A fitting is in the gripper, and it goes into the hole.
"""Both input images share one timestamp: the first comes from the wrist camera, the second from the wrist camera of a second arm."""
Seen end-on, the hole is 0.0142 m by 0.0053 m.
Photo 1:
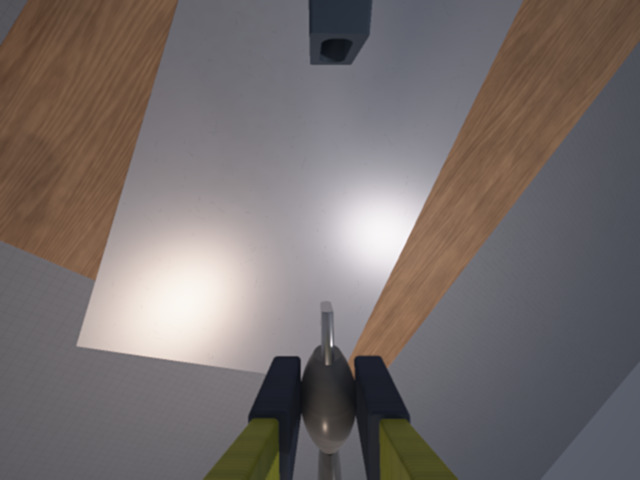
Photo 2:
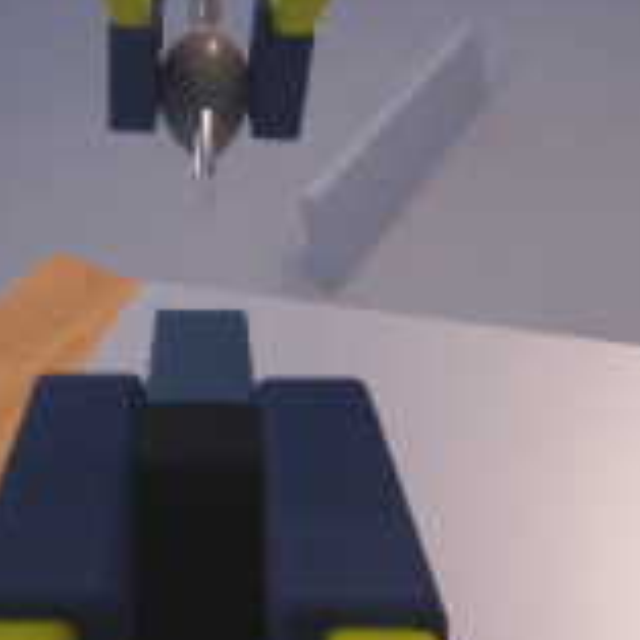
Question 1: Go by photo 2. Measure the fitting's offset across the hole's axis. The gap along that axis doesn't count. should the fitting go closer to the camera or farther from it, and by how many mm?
closer to the camera, 2 mm

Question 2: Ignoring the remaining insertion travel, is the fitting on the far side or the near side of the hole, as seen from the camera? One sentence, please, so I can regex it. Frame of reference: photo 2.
It is on the far side.

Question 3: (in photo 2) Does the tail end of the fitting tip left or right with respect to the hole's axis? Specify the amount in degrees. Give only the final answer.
0°

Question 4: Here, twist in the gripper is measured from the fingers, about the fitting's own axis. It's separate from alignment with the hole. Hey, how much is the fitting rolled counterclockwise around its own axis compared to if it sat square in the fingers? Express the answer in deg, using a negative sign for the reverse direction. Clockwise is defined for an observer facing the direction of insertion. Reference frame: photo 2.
-3

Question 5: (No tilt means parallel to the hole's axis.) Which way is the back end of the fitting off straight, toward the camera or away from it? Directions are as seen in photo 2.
Toward the camera, by 28°.

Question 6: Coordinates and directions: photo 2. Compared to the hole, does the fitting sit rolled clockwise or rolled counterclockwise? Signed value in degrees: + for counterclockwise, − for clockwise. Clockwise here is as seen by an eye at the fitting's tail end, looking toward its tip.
0
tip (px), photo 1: [326, 306]
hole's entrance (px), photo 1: [334, 52]
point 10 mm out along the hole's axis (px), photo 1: [332, 114]
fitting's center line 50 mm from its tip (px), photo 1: [329, 455]
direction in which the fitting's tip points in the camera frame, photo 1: [-0.02, -1.00, 0.01]
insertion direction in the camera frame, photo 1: [0.00, -0.89, -0.47]
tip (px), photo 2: [204, 198]
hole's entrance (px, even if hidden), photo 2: [200, 399]
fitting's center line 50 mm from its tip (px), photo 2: [204, 30]
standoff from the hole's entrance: 66 mm
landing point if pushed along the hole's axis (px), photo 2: [204, 414]
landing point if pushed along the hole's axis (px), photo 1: [331, 54]
